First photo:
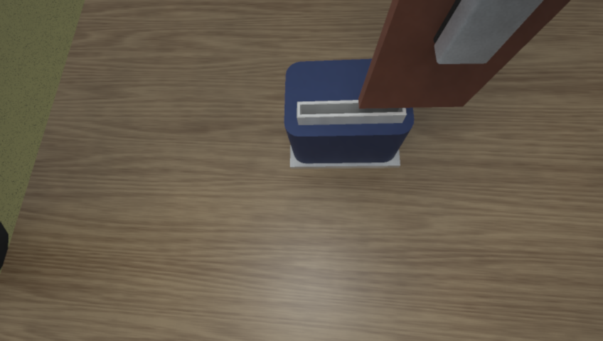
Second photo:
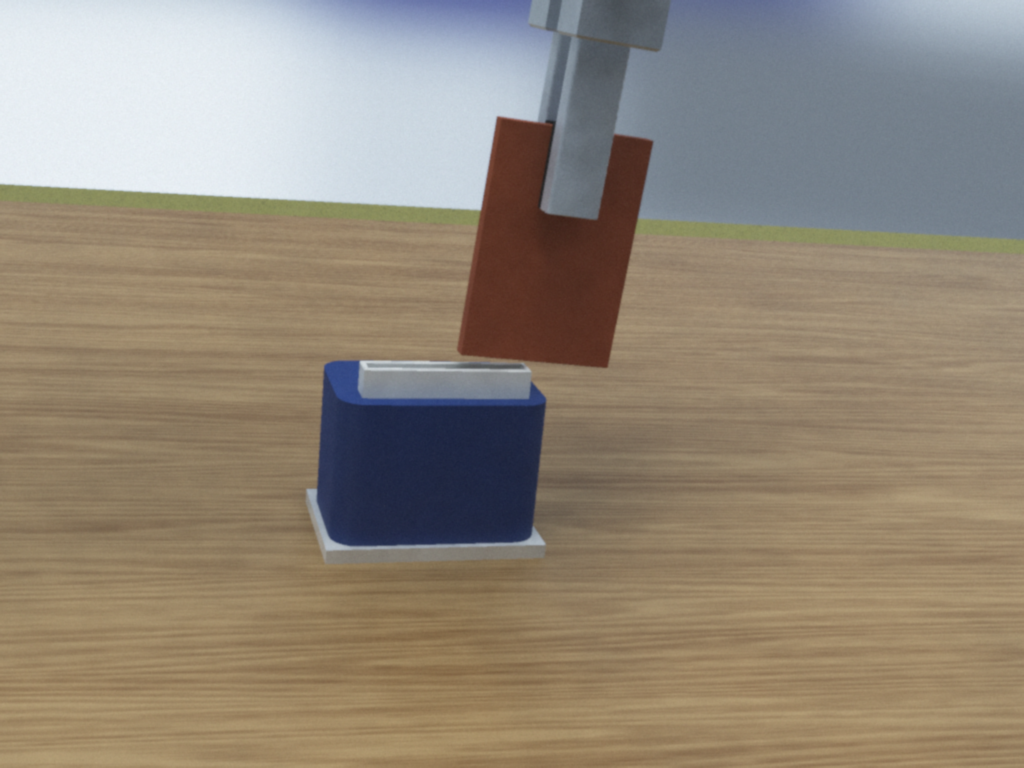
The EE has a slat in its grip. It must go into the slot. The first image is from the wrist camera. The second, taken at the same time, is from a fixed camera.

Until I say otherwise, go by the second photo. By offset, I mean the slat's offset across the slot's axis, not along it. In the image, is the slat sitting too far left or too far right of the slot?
Right
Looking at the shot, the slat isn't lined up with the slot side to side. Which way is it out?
Right
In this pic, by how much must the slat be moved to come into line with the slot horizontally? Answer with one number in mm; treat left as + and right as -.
+30 mm
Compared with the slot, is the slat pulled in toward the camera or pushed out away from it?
Pushed out
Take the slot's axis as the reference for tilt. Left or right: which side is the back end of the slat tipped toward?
Right
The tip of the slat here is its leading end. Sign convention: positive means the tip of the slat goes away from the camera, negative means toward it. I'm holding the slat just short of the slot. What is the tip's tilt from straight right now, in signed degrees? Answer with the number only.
-2
